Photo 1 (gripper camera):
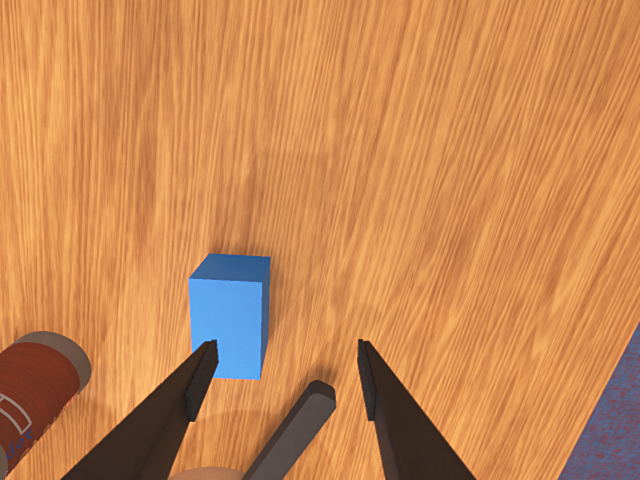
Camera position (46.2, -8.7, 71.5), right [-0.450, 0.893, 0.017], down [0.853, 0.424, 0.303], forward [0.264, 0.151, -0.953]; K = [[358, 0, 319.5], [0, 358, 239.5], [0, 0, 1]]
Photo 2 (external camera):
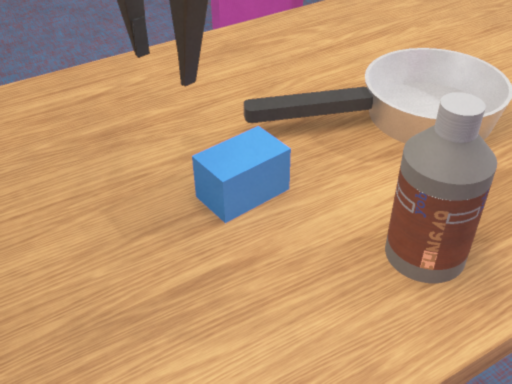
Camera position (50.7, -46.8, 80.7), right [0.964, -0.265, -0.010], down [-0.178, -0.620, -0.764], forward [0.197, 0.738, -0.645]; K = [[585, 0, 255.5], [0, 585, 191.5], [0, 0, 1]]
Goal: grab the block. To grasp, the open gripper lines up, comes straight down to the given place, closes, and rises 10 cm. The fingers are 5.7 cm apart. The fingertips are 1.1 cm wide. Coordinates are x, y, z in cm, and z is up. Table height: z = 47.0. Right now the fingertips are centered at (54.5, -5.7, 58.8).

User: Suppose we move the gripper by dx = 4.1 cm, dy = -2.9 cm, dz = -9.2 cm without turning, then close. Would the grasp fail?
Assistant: No
